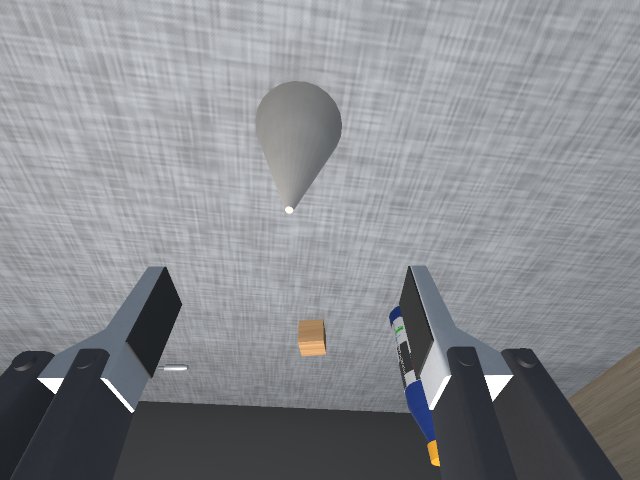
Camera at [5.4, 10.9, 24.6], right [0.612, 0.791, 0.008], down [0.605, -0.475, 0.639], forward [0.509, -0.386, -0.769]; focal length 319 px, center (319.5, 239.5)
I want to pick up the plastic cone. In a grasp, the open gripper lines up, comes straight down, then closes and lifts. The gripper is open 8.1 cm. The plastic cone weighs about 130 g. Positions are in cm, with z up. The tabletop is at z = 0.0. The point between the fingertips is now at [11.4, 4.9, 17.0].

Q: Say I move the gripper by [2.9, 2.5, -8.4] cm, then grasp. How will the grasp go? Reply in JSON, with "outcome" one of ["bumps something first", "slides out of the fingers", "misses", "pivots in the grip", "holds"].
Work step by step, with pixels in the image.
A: Open fingertips: [295, 184] and [436, 184]
Their height above the table: 8.6 cm
Way in: a finger hits the plastic cone at [291, 206].
Answer: {"outcome": "bumps something first"}
